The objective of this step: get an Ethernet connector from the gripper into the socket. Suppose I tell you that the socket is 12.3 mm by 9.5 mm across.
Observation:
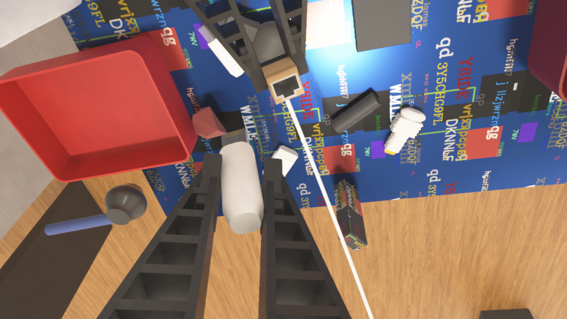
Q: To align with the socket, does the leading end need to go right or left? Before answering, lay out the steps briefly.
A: Leading end at (235, 136), socket at (286, 86)
Gap along the axis ≈ 15.1 mm
Pushed straight in, it lands at (232, 122)
Its miss has a component of 63.6 px left
Scale that way ≈ 1.97 px/mm
Offset = 63.6 / 1.97 = 32.3 mm
Final answer: Right

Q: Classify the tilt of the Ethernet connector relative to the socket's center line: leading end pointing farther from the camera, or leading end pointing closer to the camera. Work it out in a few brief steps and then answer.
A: If it were straight, the Ethernet connector would be seen about 29° from end-on
It's seen about 33° from end-on
Its back end leans 33 - 29 = 4° farther from the camera, so its leading end points closer to the camera
Final answer: Closer

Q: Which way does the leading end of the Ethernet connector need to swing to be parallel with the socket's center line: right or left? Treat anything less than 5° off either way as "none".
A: none

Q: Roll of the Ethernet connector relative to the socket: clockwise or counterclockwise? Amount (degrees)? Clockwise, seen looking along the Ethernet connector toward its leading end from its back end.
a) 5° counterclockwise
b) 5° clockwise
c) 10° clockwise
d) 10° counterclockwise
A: b

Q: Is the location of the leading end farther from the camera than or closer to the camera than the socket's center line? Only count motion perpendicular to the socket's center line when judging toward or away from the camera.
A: Farther

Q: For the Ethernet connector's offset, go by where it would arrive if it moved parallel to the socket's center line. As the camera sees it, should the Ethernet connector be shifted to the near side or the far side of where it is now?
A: the near side

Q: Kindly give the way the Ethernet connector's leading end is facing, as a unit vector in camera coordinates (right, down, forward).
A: [-0.17, -0.60, 0.78]

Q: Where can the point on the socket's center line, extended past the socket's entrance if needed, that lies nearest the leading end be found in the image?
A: (293, 97)
